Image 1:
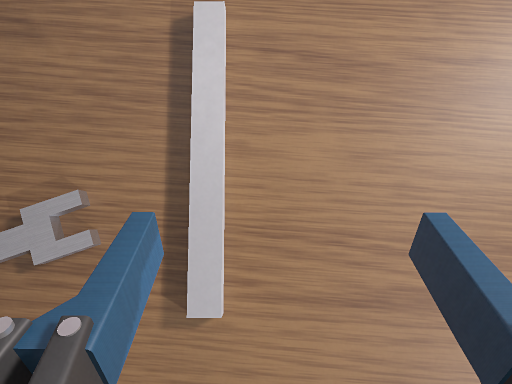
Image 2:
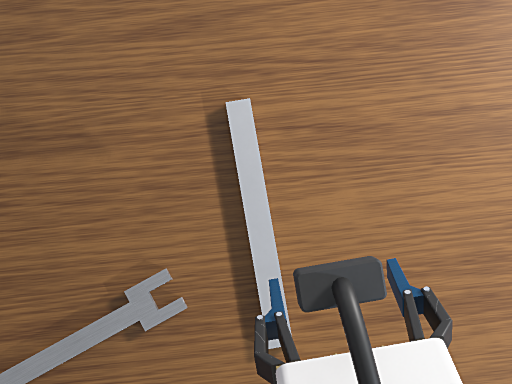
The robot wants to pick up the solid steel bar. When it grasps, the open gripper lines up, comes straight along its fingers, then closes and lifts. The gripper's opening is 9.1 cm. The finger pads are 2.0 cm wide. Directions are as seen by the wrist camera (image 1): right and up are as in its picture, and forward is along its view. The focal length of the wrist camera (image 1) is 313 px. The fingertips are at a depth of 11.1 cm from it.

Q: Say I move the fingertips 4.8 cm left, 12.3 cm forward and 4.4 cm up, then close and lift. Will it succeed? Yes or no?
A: No

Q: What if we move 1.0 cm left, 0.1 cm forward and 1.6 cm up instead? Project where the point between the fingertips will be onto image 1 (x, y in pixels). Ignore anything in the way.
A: [257, 190]

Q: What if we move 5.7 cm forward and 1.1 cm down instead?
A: [276, 241]

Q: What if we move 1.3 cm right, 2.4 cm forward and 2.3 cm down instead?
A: [312, 280]

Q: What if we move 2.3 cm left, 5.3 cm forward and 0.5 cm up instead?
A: [233, 211]

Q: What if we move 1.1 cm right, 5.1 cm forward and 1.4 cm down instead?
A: [297, 247]
